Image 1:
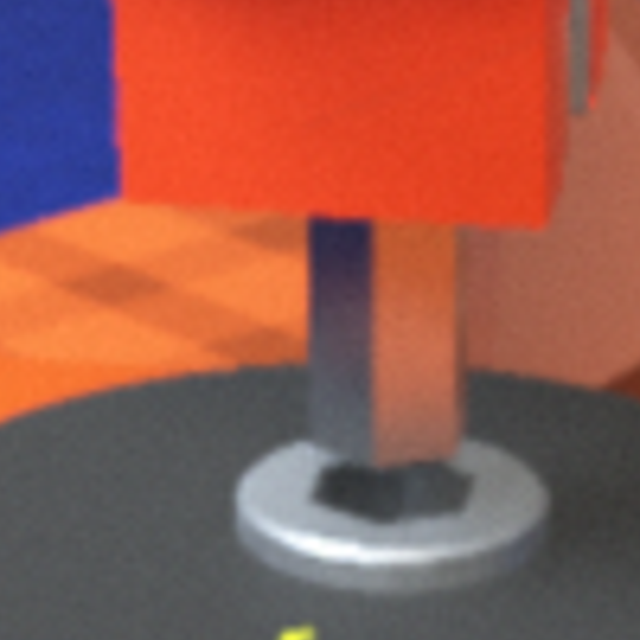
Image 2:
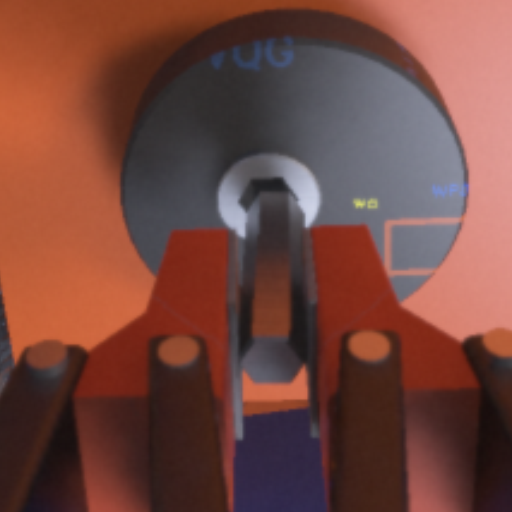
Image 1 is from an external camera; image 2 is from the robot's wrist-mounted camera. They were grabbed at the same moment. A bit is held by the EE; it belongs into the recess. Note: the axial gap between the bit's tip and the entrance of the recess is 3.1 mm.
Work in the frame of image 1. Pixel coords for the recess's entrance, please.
(392, 488)

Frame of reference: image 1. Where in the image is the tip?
(390, 446)

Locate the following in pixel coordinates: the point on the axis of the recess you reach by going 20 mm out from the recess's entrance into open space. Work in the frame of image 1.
(395, 159)

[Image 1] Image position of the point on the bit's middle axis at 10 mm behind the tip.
(388, 279)

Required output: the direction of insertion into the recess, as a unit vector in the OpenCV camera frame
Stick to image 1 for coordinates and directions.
[0.01, 0.94, 0.34]

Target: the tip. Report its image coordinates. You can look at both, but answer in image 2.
(275, 211)

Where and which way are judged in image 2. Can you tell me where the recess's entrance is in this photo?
(268, 200)

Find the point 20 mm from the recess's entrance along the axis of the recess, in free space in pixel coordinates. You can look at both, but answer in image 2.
(271, 278)

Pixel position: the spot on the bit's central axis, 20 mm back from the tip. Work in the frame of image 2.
(273, 294)

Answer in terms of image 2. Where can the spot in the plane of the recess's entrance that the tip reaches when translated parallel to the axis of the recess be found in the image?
(275, 200)

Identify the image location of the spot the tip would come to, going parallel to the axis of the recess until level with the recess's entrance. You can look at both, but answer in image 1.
(389, 496)

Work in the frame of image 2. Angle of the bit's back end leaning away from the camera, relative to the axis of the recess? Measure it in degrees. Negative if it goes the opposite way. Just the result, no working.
1

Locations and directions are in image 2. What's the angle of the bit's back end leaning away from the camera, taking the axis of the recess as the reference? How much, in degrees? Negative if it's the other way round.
1
